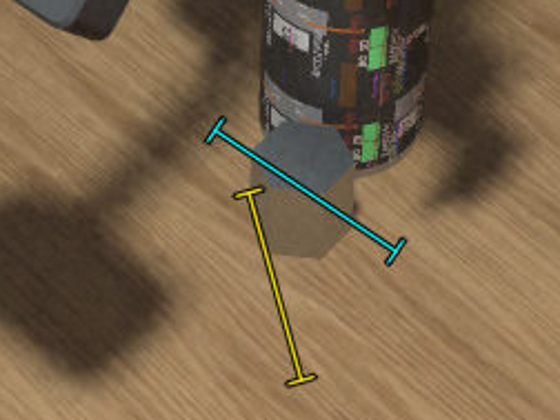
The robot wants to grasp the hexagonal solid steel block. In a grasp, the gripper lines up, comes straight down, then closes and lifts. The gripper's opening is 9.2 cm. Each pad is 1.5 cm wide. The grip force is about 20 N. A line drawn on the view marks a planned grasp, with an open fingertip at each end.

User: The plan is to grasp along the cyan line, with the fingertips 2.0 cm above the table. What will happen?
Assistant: It's held firmly, and lifts cleanly.
